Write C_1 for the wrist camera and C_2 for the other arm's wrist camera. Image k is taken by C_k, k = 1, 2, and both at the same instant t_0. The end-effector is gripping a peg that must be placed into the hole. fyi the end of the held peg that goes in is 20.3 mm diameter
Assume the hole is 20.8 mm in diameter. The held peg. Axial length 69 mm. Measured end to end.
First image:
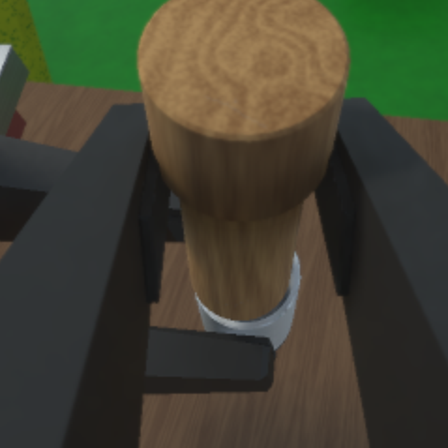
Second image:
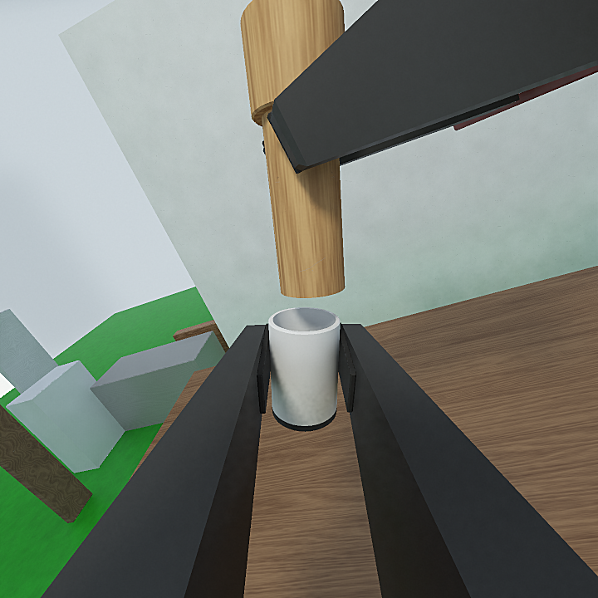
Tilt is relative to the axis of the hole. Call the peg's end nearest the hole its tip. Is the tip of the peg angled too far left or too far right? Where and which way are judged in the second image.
Too far right

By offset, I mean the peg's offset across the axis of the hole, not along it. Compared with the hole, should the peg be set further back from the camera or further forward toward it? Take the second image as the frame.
Further back

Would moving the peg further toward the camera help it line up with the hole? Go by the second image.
No

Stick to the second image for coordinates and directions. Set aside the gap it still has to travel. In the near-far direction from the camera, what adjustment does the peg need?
Move it farther from the camera.

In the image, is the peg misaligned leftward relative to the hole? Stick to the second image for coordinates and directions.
No

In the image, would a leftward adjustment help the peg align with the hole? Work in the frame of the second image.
Yes
